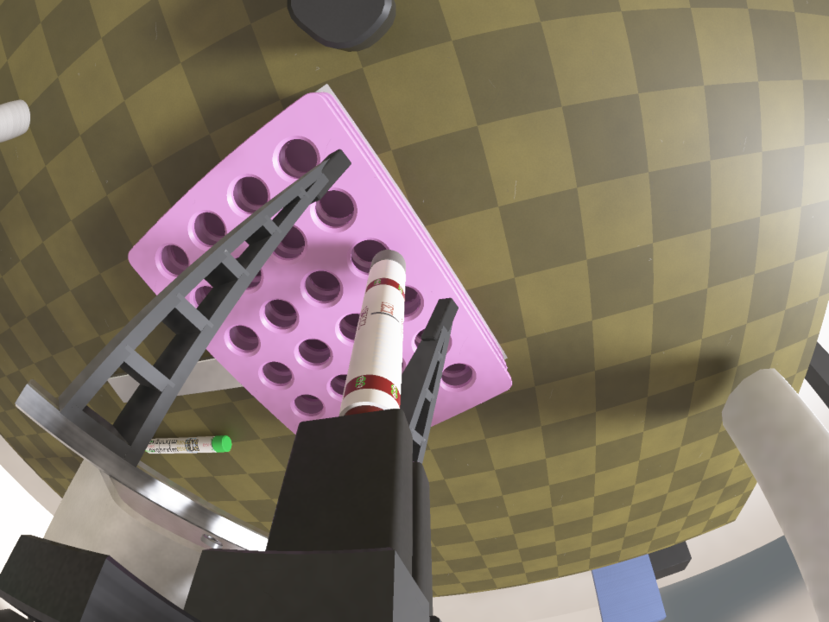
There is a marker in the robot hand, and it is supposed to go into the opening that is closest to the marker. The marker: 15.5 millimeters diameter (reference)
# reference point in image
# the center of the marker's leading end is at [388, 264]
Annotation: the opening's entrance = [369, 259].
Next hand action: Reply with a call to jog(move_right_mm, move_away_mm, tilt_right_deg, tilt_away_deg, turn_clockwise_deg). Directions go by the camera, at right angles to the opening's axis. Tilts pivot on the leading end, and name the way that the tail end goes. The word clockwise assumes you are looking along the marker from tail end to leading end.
jog(-9.1, 2.3, 2, 0, 0)

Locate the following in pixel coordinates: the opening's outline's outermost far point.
[368, 276]

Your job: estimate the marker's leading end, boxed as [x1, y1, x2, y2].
[373, 250, 403, 278]

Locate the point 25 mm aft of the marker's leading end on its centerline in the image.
[385, 290]

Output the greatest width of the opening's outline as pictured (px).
39

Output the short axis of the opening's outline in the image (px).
35

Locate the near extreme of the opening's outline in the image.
[370, 241]

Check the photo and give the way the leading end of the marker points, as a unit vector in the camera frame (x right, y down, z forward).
[0.00, -0.50, 0.86]

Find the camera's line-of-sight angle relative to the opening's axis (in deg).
23

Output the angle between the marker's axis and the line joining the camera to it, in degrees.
24

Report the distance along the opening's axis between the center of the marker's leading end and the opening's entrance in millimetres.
9.7 mm

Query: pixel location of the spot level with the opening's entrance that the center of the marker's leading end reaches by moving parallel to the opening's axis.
[389, 256]

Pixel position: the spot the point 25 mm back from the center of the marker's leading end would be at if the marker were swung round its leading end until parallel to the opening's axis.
[387, 290]
